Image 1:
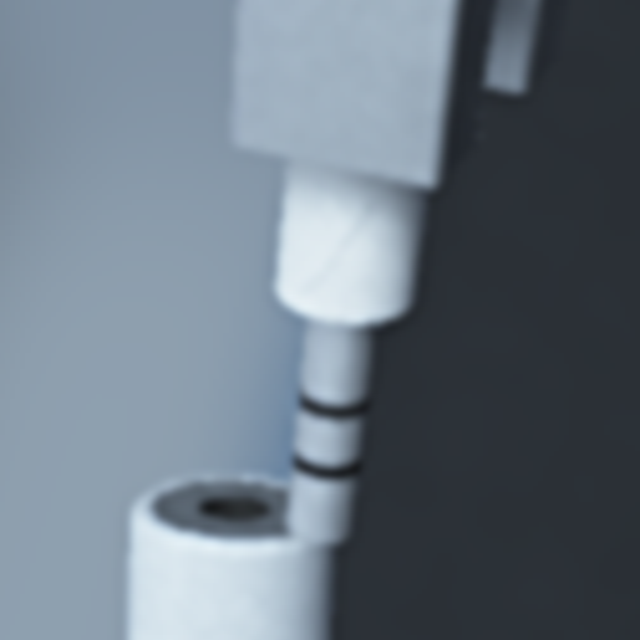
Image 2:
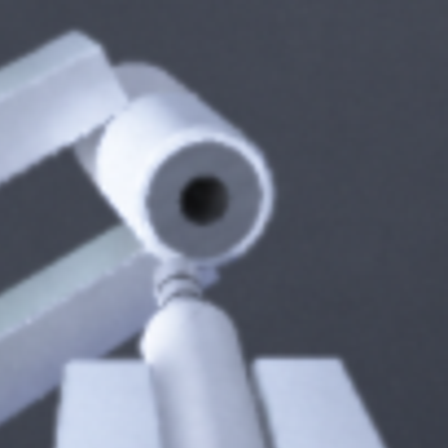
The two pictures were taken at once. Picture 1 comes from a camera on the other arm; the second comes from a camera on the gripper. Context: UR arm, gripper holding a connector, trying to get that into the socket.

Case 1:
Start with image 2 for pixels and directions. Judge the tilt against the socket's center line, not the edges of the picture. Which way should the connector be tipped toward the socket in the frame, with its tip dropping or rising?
dropping

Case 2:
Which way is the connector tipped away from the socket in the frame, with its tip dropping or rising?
rising

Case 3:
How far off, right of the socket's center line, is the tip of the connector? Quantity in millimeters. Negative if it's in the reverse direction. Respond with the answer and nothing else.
-2.2

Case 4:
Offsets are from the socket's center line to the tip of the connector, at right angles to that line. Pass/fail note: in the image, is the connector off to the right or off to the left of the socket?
Off to the left

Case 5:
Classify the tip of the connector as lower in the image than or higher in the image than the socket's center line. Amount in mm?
5.9 mm lower

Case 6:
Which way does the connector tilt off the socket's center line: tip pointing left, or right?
right
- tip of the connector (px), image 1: x=318, y=534
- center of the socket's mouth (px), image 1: x=234, y=509
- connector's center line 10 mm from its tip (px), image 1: x=337, y=364
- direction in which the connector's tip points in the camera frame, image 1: [-0.02, 0.79, 0.62]
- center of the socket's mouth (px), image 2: x=204, y=200
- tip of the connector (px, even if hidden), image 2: x=176, y=275
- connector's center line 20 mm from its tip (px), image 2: x=196, y=379
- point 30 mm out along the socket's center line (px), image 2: x=312, y=310
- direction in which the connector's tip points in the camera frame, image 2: [0.01, -0.43, 0.90]
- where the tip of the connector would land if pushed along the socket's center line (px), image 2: x=175, y=273
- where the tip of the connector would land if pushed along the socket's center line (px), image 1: x=318, y=540
